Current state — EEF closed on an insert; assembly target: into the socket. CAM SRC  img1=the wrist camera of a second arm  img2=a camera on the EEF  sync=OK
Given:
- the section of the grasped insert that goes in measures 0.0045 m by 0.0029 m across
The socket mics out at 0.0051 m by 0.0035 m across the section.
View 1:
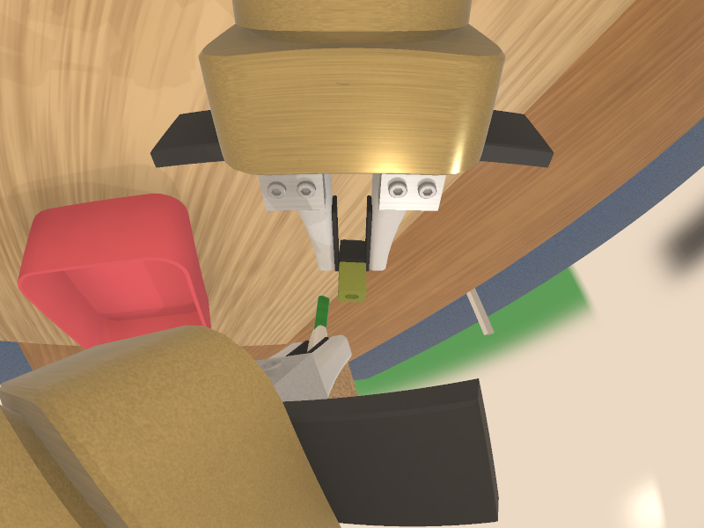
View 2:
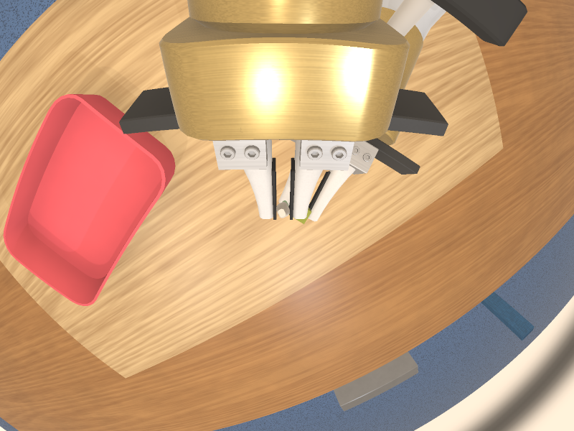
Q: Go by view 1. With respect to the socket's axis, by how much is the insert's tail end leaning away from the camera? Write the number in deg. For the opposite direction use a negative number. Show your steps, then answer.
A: Tip at (323, 298)
10 mm back along its center line: (320, 323)
If it were straight, that would be at (322, 323)
The difference has a component of 0.0 px closer to the camera
At about 1.17 px/mm, that's 0.0 / 1.17 = 0.0 mm
Its tail end leans asin(0.0 / 10) = 0° that way
Answer: 0
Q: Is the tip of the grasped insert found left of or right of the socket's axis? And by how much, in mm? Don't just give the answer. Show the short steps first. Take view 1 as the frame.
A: Tip at (323, 298), socket at (351, 296)
Gap along the axis ≈ 1.2 mm
Pushed straight in, it lands at (324, 295)
Its miss has a component of 27.7 px left
Scale that way ≈ 2.77 px/mm
Offset = 27.7 / 2.77 = 10.0 mm
Answer: 10.0 mm left
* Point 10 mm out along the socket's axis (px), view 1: (351, 321)
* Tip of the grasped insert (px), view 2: (285, 204)
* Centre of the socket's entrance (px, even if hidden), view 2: (300, 213)
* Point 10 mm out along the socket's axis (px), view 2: (301, 217)
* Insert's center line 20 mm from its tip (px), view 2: (283, 209)
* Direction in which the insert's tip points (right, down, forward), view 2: [0.04, -0.15, 0.99]
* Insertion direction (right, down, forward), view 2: [-0.01, -0.19, 0.98]
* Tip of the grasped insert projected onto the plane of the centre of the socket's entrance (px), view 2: (285, 204)
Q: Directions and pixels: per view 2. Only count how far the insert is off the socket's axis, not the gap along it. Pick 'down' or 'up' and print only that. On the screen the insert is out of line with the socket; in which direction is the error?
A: up
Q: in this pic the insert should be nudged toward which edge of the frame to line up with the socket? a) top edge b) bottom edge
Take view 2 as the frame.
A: b
